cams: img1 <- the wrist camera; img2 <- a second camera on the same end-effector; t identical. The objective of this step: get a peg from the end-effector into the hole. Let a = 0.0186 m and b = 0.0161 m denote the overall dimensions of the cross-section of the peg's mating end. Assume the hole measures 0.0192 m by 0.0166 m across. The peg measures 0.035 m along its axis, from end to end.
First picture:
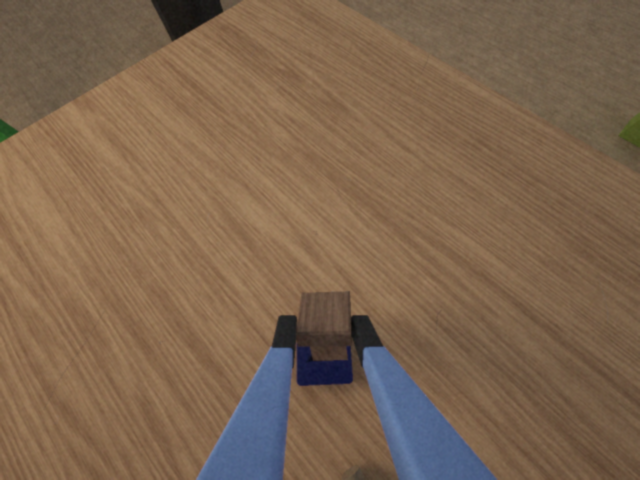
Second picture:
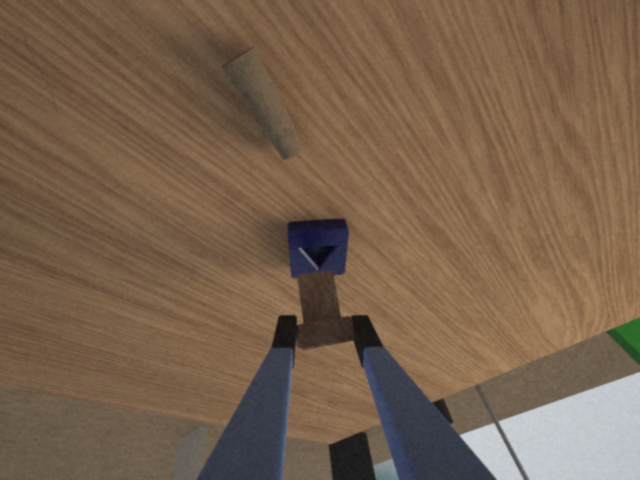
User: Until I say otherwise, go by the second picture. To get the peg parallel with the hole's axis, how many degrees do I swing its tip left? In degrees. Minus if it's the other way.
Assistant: 0
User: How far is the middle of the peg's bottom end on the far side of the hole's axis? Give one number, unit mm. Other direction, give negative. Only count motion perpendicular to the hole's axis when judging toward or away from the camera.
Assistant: -0.5
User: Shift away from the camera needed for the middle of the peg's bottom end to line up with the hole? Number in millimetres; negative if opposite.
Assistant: 0.5
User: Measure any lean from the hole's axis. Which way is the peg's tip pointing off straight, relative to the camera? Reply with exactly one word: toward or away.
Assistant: toward
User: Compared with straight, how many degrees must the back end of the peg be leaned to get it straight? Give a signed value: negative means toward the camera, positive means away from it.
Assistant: -32°
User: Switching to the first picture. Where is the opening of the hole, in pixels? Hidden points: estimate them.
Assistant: (323, 351)
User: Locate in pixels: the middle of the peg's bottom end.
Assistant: (330, 350)
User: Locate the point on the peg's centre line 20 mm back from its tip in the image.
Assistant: (327, 329)
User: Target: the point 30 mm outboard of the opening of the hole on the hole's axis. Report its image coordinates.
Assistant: (321, 351)
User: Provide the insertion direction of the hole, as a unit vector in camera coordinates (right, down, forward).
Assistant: [0.03, 0.37, 0.93]
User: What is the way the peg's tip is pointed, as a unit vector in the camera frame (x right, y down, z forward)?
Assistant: [0.11, 0.80, 0.59]
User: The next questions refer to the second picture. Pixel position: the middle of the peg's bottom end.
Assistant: (313, 274)
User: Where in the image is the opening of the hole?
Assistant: (318, 255)
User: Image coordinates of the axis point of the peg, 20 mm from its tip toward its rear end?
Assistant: (319, 313)
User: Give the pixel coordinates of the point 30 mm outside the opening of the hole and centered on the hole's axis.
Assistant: (325, 297)
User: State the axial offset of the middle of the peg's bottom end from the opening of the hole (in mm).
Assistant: 14.4
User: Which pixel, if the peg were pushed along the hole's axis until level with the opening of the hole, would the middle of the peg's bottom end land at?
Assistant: (311, 255)
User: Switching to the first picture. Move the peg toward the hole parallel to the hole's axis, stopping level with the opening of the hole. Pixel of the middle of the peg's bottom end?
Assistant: (330, 350)
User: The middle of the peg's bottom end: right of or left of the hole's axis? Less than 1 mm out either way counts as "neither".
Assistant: right
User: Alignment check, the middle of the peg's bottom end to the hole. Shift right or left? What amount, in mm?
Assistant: 4.3 mm left
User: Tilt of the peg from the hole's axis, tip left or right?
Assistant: right
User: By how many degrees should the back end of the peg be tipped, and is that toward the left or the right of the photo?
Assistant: 5°, toward the right.
